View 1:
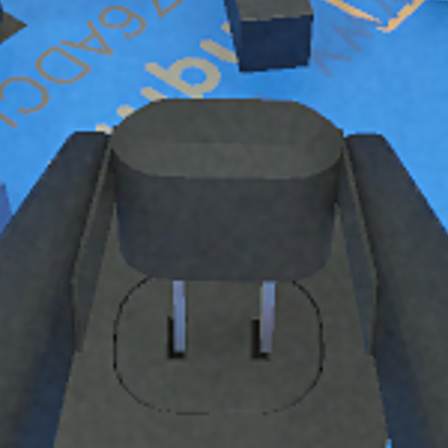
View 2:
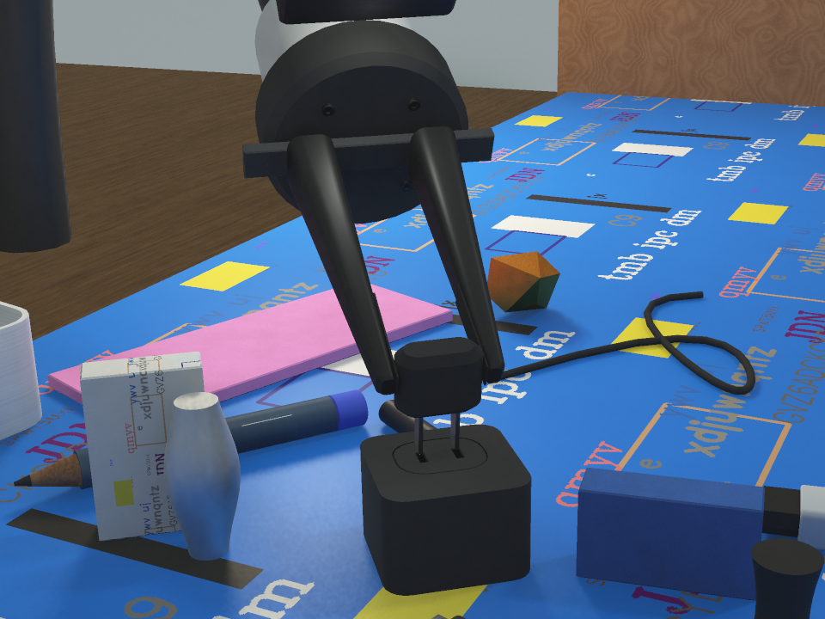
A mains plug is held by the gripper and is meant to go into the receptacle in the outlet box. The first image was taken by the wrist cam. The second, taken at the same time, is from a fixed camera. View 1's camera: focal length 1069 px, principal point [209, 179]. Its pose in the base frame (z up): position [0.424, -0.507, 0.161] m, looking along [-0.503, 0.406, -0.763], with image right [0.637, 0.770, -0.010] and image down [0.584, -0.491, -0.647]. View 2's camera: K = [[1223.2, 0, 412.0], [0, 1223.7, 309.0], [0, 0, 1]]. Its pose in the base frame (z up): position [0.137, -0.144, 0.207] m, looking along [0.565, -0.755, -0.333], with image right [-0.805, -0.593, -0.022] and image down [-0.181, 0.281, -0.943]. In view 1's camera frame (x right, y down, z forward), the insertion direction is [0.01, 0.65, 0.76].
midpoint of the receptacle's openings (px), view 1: [218, 337]
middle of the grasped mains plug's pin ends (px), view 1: [223, 337]
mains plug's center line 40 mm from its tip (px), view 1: [227, 122]
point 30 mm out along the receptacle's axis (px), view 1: [217, 215]
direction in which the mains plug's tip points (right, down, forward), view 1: [-0.01, 0.77, 0.63]
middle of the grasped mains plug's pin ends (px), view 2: [436, 447]
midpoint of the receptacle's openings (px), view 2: [439, 455]
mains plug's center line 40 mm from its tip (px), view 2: [438, 347]
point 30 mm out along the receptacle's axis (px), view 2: [438, 374]
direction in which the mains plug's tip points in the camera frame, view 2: [-0.01, 0.87, 0.50]
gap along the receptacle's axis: 2 mm
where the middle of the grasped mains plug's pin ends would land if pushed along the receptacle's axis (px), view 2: [436, 453]
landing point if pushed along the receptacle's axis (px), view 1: [223, 346]
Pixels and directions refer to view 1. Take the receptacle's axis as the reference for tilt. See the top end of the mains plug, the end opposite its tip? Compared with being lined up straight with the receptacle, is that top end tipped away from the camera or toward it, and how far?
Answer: Away from the camera, 10 degrees.
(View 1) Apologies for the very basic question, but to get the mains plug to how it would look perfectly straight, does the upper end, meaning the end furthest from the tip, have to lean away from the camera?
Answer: No
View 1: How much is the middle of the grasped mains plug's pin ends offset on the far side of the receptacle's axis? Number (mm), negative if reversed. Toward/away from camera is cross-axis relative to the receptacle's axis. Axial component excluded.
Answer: -2
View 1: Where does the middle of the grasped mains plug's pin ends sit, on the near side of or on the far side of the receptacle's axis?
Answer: near side
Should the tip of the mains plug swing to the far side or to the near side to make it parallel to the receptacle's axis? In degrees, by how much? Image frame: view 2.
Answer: near side, 10°
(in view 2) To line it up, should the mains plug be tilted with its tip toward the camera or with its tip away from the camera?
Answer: Tilt it 10° with its tip toward the camera.
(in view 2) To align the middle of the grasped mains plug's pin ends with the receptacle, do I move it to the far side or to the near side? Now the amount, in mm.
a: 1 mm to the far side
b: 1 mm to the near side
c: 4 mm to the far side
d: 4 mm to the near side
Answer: b
